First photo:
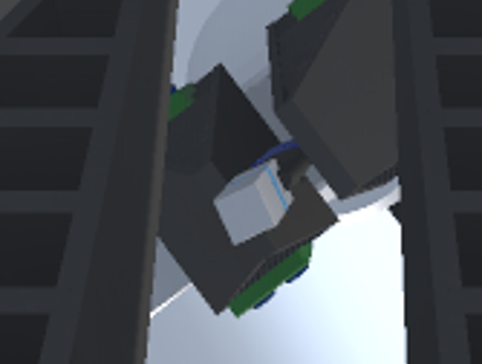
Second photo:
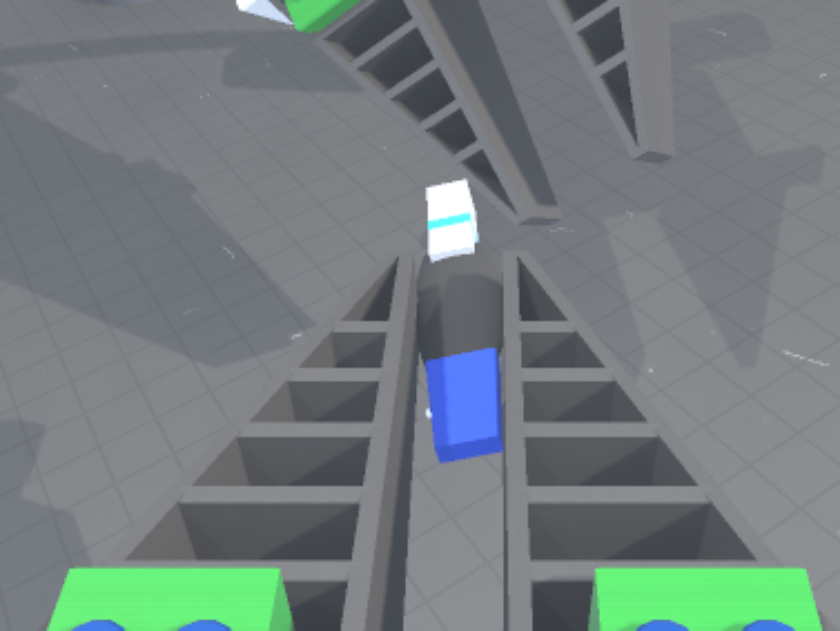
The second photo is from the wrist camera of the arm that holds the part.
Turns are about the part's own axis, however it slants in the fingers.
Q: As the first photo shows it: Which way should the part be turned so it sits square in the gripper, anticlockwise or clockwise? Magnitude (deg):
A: anticlockwise, 12°
